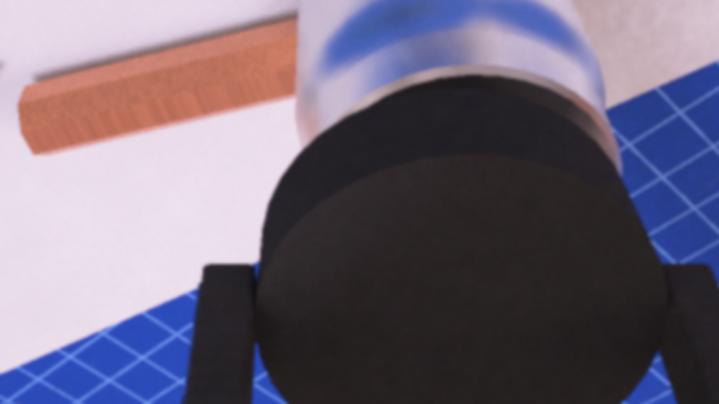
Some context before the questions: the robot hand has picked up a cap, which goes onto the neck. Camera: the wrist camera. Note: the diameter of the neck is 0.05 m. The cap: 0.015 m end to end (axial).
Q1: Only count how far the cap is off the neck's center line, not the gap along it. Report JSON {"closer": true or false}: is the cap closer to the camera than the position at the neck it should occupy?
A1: {"closer": true}

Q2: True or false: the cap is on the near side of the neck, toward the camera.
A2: True

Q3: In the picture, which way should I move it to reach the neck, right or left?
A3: right

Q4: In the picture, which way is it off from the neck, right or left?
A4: left

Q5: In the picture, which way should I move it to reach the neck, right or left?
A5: right

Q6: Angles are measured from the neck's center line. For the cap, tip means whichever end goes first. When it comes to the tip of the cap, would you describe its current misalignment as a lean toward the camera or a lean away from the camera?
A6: Away

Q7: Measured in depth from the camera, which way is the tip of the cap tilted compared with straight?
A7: Away from the camera

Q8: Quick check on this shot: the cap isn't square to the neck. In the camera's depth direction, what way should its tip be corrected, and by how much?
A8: Toward the camera, 6°
